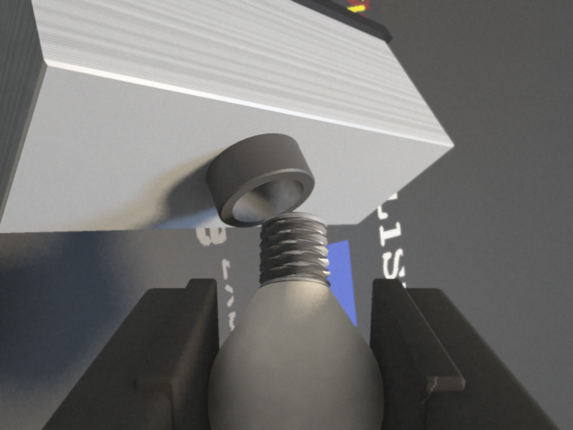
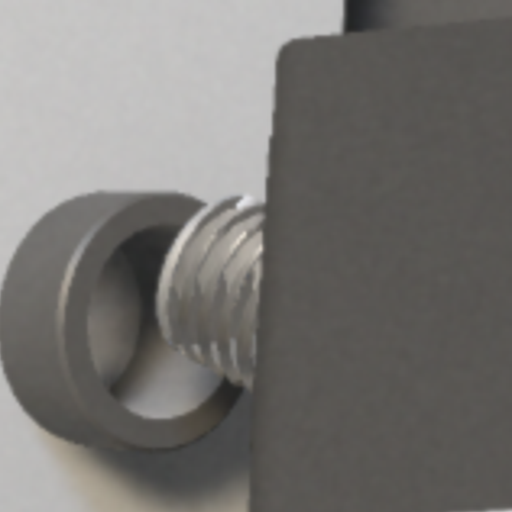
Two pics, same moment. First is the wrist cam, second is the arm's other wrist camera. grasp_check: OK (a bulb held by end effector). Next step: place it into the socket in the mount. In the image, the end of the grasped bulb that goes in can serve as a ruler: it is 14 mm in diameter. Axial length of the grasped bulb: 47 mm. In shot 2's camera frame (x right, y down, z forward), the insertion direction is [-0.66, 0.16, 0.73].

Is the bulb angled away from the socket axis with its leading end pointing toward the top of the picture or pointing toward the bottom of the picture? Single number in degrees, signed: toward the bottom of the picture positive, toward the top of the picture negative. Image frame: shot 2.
-18

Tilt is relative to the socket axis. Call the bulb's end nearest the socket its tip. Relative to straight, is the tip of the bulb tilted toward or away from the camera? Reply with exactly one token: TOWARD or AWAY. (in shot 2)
TOWARD

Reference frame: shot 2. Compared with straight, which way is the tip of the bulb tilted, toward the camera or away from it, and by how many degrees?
Toward the camera, 12°

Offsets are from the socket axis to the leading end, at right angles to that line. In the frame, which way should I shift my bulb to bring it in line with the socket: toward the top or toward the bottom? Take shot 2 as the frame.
bottom

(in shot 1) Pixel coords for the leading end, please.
(293, 225)

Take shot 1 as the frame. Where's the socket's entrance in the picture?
(268, 201)

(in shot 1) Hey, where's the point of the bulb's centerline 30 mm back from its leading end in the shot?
(295, 382)

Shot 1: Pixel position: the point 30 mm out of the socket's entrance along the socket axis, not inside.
(328, 341)

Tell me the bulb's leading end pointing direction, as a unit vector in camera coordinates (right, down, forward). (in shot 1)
[0.00, -0.89, 0.45]

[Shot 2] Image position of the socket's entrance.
(166, 320)

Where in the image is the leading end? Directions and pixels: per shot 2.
(214, 273)

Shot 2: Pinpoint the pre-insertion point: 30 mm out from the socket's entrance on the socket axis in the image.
(421, 332)

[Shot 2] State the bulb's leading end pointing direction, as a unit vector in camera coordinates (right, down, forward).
[-0.75, -0.19, 0.64]

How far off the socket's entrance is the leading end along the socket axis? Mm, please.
6.1 mm

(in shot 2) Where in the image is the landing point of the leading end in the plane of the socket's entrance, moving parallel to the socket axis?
(168, 272)

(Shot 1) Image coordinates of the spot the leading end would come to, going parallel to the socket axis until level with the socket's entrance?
(283, 201)
